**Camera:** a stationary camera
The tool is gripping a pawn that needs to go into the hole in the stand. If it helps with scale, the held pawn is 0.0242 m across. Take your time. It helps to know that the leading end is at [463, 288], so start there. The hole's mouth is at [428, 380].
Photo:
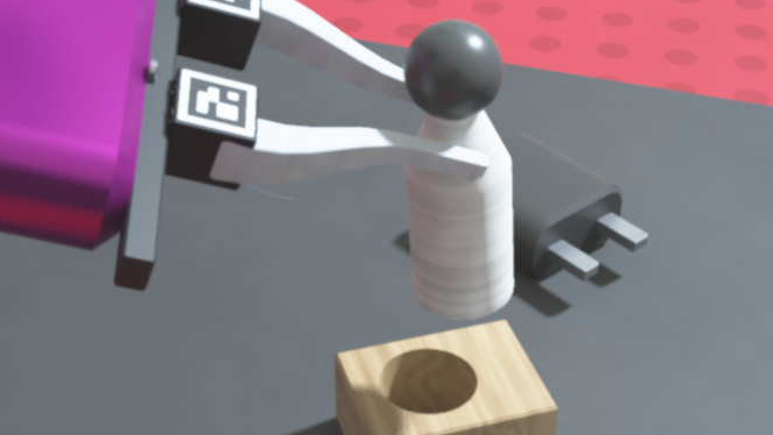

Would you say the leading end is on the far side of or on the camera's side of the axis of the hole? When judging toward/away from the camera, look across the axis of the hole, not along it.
Far side

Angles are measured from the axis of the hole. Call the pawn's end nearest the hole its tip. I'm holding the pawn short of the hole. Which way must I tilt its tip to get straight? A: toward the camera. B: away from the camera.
A

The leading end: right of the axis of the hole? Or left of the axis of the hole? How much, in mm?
Right, 8 mm

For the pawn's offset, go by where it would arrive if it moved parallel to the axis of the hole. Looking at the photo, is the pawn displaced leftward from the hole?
No

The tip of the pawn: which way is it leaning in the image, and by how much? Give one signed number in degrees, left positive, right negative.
-4°
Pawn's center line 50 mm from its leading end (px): [455, 115]
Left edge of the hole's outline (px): [379, 378]
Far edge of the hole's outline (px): [429, 348]
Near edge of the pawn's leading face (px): [462, 319]
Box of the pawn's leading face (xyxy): [415, 258, 510, 319]
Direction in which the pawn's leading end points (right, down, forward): [0.06, 0.78, 0.63]

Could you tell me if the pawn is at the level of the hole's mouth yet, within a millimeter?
No
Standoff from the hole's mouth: 30 mm
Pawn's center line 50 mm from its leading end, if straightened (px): [470, 110]
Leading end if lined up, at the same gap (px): [430, 289]
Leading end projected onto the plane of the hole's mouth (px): [459, 379]
